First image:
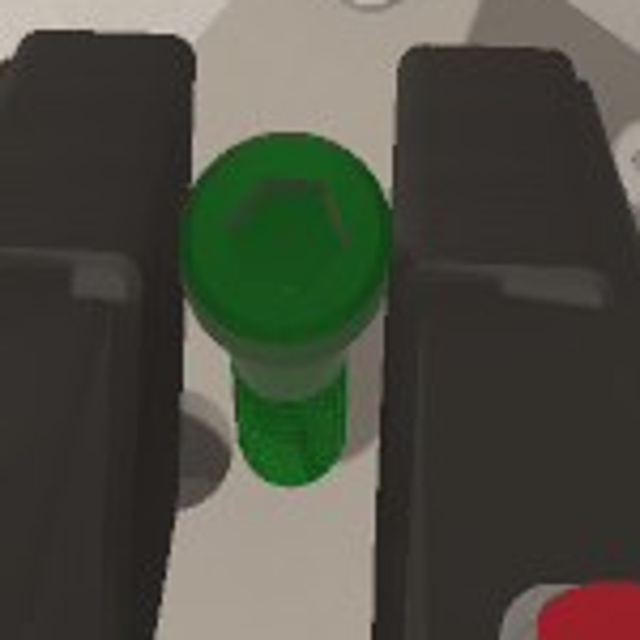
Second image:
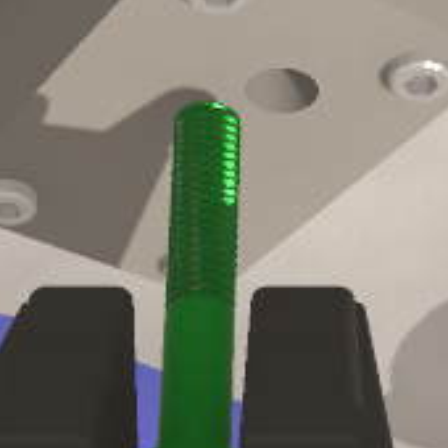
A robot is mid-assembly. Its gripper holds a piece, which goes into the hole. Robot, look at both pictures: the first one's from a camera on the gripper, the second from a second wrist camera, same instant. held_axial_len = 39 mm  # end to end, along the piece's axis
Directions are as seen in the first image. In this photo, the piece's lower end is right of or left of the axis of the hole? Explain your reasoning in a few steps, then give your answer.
Tip at [291, 433], hole at [173, 449]
Gap along the axis ≈ 3.0 mm
Pushed straight in, it lands at [292, 445]
Its miss has a component of 119.0 px right
Scale that way ≈ 18.07 px/mm
Offset = 119.0 / 18.07 = 6.6 mm
Answer: Right
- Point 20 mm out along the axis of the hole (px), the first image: [155, 360]
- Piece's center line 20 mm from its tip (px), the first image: [288, 341]
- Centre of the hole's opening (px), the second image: [281, 91]
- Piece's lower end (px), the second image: [207, 120]
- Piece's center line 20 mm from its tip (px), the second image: [199, 313]
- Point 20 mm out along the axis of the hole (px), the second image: [279, 280]
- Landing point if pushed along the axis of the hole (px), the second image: [209, 93]
